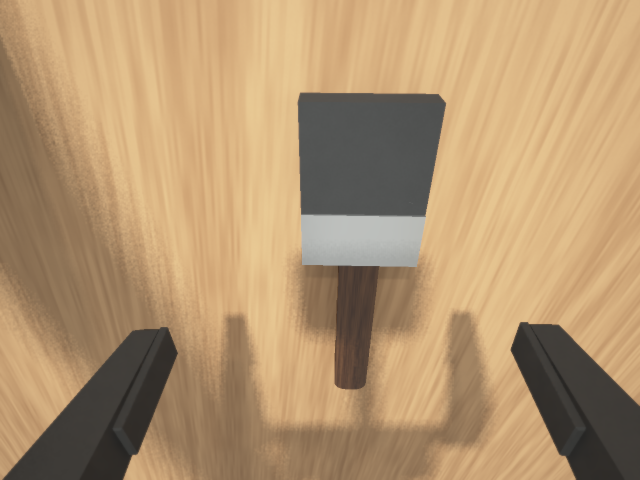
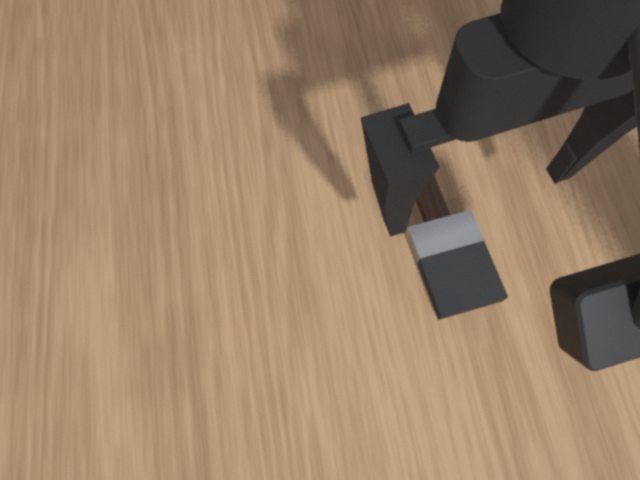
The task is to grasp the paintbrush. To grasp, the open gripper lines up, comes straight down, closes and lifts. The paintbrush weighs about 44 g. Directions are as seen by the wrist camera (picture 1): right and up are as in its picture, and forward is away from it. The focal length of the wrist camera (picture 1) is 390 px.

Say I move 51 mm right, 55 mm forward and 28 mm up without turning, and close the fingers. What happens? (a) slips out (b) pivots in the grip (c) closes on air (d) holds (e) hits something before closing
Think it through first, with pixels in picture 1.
Open fingertips: (328, 248) and (565, 243)
Their height above the table: 4 mm
Way in: a finger hits the paintbrush at (327, 248).
Answer: e

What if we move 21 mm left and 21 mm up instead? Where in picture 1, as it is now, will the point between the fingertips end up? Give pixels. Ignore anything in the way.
(272, 270)

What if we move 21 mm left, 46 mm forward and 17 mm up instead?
(286, 271)

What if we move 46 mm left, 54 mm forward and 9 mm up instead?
(233, 286)

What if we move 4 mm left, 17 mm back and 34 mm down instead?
(330, 478)

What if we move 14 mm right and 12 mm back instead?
(392, 348)

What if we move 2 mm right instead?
(348, 337)

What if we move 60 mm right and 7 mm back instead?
(547, 343)

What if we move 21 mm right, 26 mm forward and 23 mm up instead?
(391, 260)
